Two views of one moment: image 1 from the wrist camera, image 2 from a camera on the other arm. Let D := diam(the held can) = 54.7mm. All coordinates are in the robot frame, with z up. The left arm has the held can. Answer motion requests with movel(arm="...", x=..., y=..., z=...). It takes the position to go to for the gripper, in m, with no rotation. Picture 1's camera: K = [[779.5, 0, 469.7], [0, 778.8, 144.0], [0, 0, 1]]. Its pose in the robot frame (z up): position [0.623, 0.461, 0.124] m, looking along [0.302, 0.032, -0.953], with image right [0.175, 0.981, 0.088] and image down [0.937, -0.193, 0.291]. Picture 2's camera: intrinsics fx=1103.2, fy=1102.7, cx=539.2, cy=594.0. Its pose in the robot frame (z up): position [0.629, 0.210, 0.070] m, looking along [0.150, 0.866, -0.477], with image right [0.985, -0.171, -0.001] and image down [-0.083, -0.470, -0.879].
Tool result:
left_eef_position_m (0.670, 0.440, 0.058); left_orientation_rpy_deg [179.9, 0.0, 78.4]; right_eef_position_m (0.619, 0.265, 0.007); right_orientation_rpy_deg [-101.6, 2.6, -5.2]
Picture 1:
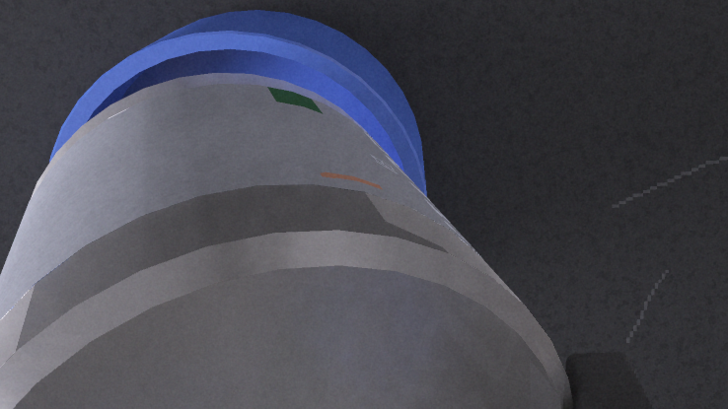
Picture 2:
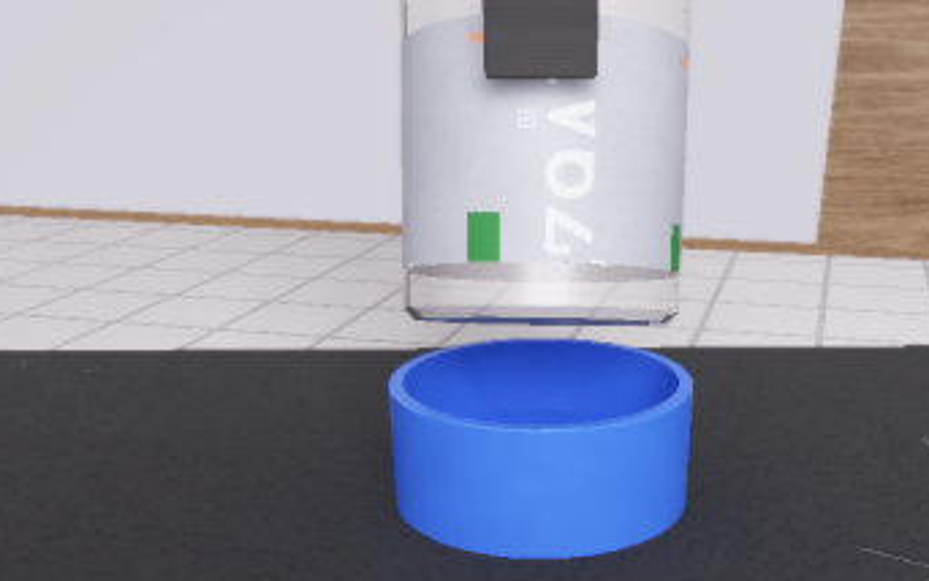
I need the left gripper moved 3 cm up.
movel(arm="left", x=0.670, y=0.440, z=0.088)
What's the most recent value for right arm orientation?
[-101.6, 2.6, -5.2]
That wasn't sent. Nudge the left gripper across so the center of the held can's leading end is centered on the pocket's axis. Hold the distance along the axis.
movel(arm="left", x=0.670, y=0.440, z=0.058)
